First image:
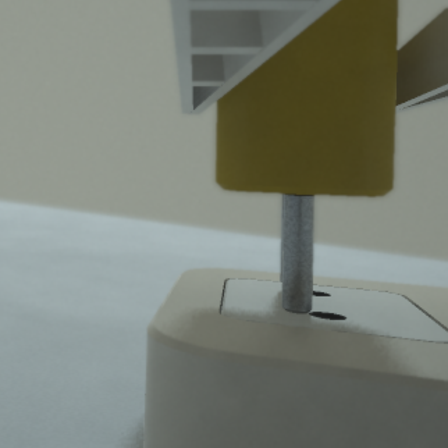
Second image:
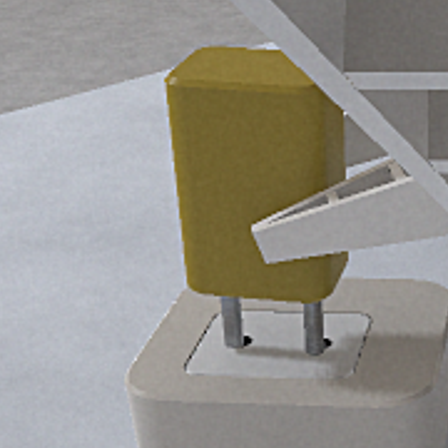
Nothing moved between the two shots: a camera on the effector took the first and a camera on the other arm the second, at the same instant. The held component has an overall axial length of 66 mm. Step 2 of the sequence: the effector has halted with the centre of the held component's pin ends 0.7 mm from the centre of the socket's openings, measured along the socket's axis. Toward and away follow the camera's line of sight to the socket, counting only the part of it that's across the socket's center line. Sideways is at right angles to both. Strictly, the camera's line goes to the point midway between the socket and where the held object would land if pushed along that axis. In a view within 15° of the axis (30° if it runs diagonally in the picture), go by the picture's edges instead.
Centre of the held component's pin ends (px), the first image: (294, 296)
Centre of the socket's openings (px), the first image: (320, 303)
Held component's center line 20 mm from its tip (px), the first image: (297, 180)
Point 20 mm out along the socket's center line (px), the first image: (323, 185)
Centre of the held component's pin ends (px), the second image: (274, 348)
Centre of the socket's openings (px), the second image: (281, 342)
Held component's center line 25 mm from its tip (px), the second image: (267, 250)
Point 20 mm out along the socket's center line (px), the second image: (271, 264)
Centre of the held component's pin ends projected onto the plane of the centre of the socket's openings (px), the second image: (274, 351)
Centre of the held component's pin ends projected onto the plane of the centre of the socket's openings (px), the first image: (294, 300)
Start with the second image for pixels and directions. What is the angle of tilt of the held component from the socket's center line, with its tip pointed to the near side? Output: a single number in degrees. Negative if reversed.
-1
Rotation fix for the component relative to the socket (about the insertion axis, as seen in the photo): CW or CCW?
CCW
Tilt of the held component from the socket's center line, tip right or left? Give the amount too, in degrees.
3 degrees left
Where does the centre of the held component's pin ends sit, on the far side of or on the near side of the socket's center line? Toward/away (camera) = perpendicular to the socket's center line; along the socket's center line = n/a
Near side
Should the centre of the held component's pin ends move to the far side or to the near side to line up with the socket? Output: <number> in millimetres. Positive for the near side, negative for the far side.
-3.7
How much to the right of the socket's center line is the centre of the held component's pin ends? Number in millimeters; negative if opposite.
-1.6
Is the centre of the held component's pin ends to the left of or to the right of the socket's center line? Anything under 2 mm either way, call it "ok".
ok
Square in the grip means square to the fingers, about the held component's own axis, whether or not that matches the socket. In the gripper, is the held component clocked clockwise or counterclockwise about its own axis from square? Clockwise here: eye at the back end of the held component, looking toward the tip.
Clockwise
